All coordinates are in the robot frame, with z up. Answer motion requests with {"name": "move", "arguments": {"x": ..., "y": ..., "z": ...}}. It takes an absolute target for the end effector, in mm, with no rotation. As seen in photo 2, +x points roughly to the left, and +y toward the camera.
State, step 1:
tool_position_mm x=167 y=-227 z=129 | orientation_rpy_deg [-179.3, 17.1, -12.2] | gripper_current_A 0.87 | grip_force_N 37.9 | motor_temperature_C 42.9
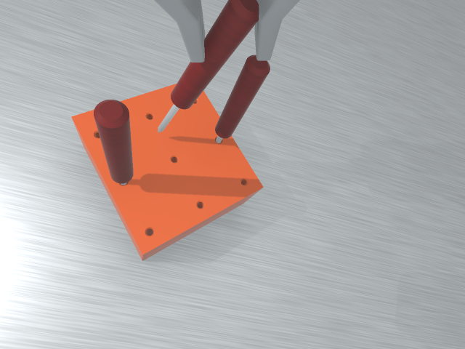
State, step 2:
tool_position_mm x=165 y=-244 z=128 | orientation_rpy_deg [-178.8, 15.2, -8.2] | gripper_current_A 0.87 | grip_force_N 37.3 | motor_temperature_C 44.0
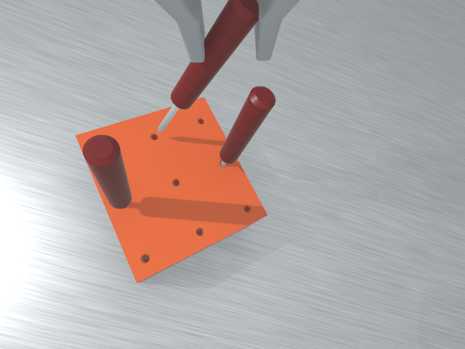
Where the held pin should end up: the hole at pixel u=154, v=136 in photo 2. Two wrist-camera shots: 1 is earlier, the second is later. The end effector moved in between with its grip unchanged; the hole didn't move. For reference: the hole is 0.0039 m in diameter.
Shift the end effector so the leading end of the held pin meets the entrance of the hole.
{"name": "move", "arguments": {"x": 167, "y": -244, "z": 122}}
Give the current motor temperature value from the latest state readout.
44.0 C
